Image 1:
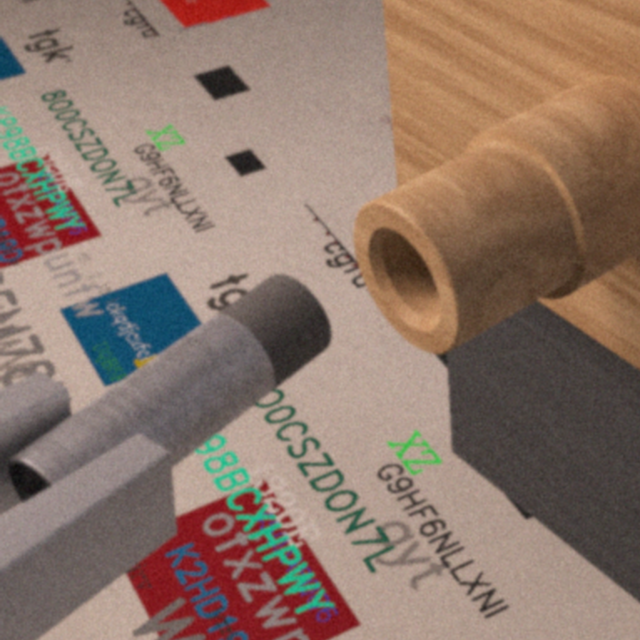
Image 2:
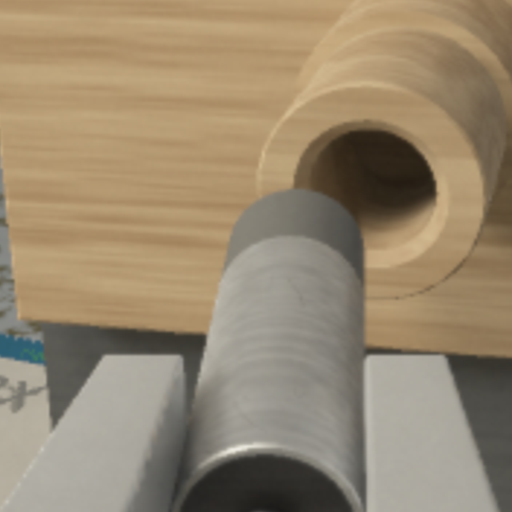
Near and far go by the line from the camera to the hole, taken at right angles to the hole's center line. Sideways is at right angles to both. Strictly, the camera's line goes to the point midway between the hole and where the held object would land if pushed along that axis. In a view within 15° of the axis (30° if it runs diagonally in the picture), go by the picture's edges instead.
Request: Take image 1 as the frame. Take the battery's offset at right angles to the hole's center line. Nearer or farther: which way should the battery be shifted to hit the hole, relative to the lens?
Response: Nearer
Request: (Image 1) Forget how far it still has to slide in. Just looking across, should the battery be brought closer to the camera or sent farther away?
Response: closer
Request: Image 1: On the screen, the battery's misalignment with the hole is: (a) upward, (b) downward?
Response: (a) upward
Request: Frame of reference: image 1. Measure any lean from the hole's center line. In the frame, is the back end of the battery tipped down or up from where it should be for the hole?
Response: down
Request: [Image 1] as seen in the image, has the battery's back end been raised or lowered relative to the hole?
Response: it's been lowered.
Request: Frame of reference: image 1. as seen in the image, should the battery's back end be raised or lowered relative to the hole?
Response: it should be raised.
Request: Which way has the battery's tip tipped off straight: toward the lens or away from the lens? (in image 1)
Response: Away from the lens, by 8°.
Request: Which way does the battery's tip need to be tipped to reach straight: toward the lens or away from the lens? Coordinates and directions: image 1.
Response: Toward the lens, by 8°.
